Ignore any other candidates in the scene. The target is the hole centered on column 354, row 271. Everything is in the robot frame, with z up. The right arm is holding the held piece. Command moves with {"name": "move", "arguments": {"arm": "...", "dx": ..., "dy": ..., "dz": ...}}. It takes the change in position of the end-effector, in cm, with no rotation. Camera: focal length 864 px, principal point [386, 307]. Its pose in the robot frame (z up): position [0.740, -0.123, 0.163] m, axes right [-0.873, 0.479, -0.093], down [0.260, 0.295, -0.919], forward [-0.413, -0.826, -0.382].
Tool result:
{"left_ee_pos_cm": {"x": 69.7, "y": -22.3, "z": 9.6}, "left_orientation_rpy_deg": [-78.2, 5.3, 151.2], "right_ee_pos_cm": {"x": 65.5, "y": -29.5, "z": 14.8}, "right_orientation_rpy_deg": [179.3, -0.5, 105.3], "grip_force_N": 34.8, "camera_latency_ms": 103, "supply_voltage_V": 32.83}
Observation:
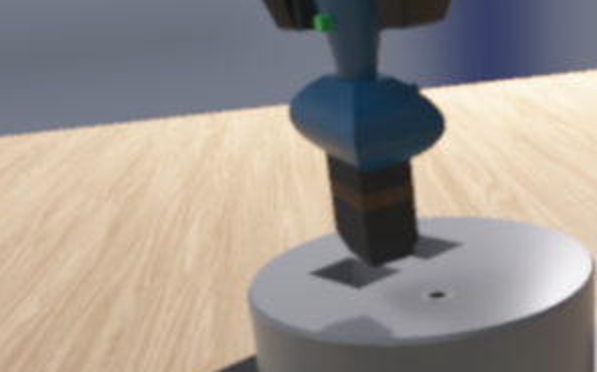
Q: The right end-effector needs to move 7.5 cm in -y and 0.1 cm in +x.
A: {"name": "move", "arguments": {"arm": "right", "dx": 0.1, "dy": -7.5, "dz": 0.0}}
